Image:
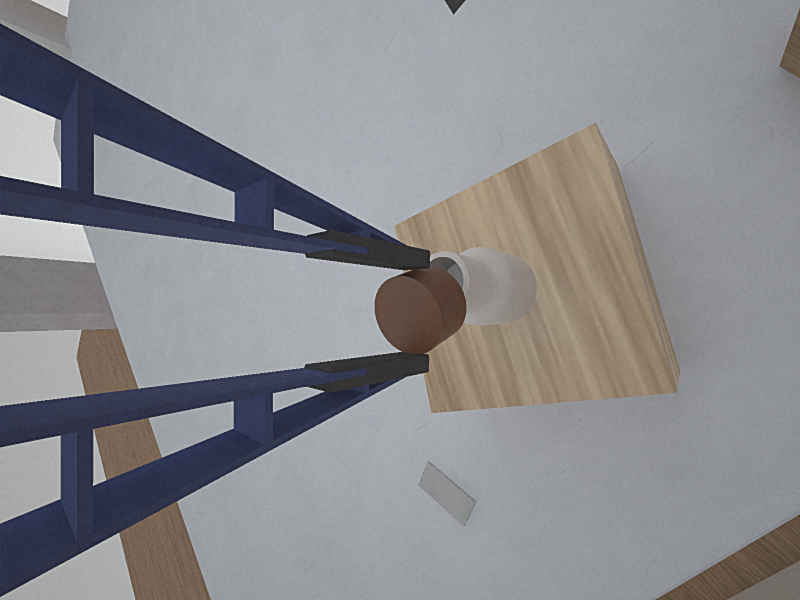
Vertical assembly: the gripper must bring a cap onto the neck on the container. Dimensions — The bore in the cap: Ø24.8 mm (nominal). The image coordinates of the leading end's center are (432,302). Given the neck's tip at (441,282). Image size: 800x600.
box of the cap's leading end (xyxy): [402, 265, 466, 337]
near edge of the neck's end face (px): (467,283)
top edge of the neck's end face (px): (443,252)
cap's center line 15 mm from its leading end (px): (410,314)
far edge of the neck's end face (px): (417,280)
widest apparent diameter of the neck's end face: 59 px
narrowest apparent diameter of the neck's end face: 50 px
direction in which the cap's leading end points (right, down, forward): [0.60, -0.29, 0.75]
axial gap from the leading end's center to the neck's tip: 6 mm
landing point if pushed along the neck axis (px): (441,302)
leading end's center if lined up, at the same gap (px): (432,281)
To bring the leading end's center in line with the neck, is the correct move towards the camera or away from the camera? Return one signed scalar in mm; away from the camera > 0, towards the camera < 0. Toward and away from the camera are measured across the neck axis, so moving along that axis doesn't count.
+1
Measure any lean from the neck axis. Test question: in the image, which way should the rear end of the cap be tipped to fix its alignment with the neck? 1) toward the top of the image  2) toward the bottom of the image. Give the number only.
1
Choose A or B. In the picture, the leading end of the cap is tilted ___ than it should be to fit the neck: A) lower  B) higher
B
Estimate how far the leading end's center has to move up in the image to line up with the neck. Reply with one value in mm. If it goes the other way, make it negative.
+8
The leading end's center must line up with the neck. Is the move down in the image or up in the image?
up
